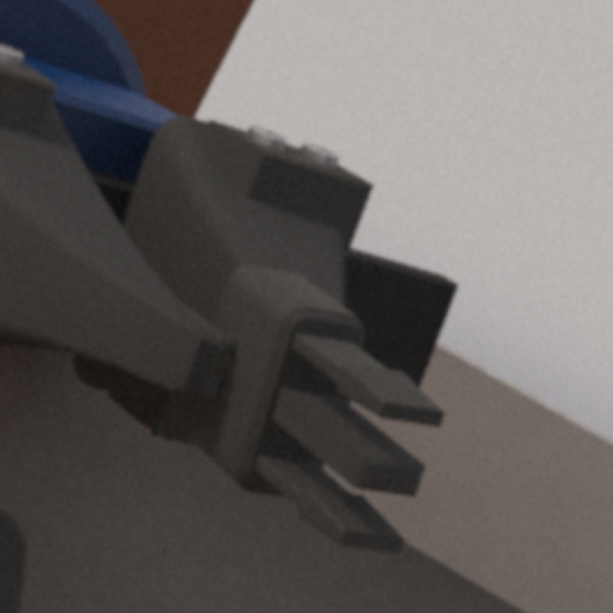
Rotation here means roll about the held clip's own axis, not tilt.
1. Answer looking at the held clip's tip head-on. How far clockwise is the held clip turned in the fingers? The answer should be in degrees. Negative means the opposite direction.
-5
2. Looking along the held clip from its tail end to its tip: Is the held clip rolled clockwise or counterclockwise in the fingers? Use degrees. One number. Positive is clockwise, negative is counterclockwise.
5
